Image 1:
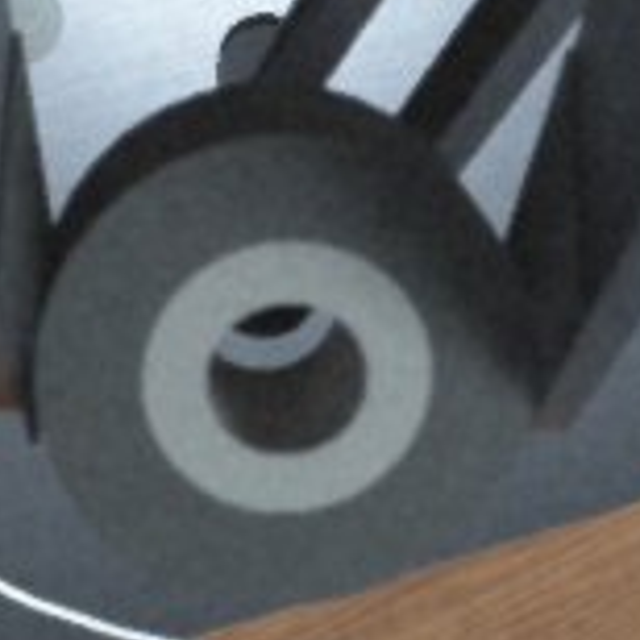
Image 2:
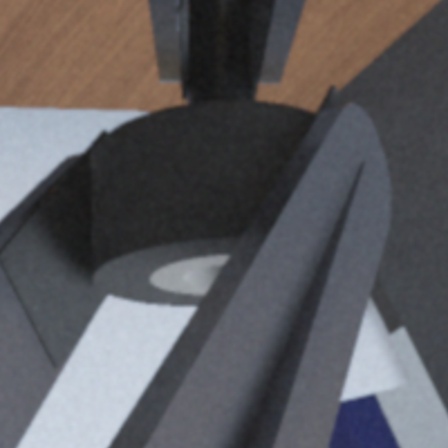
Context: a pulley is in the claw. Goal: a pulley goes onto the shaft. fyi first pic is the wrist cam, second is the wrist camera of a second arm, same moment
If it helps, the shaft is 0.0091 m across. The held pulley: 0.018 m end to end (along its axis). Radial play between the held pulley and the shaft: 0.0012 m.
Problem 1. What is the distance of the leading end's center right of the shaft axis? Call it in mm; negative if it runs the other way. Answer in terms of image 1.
0.0

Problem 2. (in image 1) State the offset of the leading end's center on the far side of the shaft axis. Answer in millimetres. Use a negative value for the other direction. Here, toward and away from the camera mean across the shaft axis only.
-0.2
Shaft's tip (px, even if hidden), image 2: (218, 120)
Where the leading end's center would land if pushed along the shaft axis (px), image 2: (217, 119)
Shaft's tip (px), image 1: (264, 285)
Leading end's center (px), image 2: (217, 149)

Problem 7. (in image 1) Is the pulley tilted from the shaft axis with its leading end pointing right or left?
Left

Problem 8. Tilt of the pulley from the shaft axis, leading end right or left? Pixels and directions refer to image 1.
Left
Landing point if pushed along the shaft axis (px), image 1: (264, 283)
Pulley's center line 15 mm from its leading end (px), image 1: (283, 366)
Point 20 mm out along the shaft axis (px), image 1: (264, 372)
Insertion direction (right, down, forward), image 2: [0.03, -0.91, 0.41]
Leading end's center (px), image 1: (264, 300)
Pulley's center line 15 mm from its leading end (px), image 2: (225, 255)
